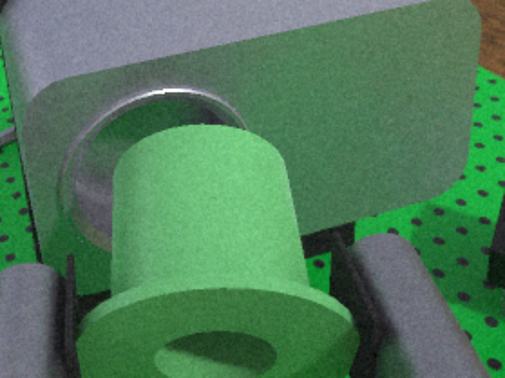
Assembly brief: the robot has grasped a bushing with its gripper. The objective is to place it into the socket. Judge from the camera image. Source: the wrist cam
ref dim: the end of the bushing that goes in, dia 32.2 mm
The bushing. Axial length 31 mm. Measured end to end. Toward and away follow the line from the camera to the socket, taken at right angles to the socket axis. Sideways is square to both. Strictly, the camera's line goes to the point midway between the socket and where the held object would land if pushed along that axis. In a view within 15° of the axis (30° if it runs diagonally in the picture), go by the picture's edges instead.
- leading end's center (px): (199, 179)
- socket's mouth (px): (161, 179)
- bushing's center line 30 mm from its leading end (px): (214, 349)
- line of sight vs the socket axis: 41°
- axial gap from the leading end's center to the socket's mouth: 9.8 mm
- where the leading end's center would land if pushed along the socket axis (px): (182, 148)
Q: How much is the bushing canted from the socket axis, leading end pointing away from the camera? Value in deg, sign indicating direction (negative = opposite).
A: -11
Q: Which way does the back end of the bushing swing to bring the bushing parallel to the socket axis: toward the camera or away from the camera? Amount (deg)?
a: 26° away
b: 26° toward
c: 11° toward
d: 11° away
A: c
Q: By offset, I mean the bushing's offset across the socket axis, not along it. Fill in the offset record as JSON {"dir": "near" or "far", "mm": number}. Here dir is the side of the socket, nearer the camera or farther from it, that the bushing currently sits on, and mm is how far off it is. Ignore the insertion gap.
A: {"dir": "near", "mm": 4.2}
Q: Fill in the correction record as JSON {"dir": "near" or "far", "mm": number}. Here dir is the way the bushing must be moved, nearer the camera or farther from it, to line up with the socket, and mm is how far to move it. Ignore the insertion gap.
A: {"dir": "far", "mm": 4.2}
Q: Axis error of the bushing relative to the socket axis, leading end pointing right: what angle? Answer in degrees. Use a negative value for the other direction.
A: +20
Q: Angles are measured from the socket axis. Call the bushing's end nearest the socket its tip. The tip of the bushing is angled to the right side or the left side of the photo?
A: It is angled to the right side.
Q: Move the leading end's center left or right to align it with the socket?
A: left
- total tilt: 23°
